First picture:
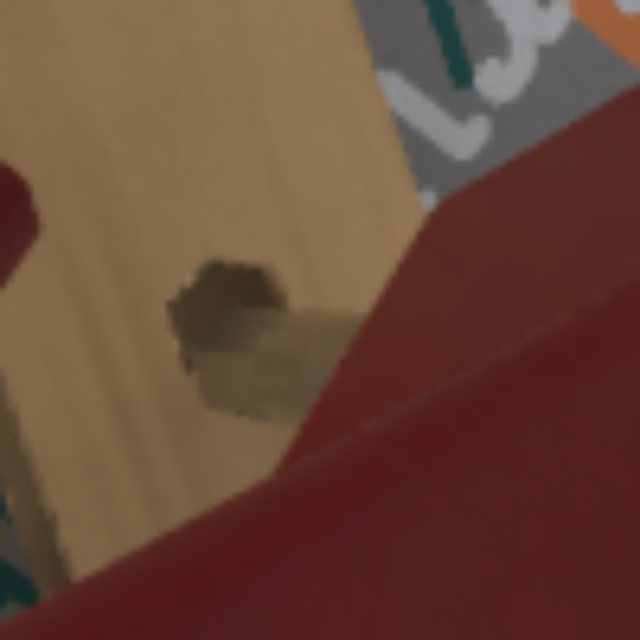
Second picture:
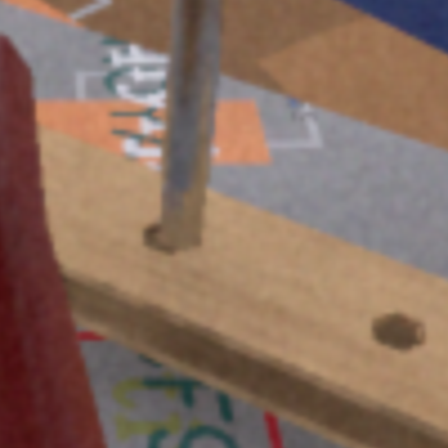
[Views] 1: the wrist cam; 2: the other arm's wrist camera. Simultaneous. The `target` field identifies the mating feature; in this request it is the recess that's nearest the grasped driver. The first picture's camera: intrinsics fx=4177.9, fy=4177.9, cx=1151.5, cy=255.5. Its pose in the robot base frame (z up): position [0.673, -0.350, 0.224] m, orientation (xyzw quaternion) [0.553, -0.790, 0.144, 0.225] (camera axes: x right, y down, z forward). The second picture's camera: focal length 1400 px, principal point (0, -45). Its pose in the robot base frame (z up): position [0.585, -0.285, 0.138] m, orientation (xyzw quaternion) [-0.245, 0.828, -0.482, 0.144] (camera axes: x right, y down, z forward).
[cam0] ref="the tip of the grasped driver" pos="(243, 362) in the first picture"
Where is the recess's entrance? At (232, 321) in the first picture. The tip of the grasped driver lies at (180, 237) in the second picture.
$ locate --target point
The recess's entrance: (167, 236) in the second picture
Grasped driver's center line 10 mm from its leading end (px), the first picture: (310, 370)
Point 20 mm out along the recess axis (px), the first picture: (372, 336)
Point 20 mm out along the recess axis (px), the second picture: (177, 108)
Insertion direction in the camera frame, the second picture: [0.00, 0.87, 0.49]
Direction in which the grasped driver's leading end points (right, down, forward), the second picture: [0.00, 0.87, 0.49]
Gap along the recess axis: 1 mm
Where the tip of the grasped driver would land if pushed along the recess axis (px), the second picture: (179, 244)
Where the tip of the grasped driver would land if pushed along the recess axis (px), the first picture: (236, 361)
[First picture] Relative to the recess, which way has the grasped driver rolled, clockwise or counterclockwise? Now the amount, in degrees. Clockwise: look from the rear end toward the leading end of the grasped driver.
Clockwise, 4°
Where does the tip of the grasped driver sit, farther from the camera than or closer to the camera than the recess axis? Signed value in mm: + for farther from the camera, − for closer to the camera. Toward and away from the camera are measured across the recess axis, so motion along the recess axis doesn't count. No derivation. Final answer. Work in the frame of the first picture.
0
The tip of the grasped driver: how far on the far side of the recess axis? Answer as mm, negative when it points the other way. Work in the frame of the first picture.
0
